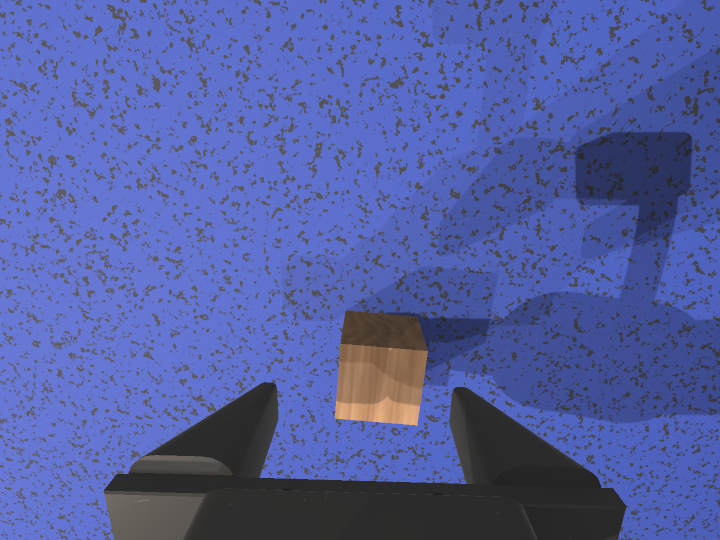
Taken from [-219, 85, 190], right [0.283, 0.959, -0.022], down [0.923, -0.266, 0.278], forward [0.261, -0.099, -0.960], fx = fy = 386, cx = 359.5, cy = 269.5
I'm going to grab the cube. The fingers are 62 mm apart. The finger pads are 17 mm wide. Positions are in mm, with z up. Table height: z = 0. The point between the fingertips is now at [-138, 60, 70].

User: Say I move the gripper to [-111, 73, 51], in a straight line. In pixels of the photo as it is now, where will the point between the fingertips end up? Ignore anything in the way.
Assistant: [412, 423]

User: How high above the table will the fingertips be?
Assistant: 51 mm

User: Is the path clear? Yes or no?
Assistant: Yes

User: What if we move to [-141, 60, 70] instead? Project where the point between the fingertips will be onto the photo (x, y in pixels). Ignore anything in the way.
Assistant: [361, 397]

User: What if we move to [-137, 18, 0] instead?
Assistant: [291, 345]

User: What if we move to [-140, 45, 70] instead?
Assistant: [322, 410]

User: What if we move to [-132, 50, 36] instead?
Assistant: [347, 375]

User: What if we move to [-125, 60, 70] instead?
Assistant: [373, 434]

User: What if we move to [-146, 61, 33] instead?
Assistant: [362, 337]
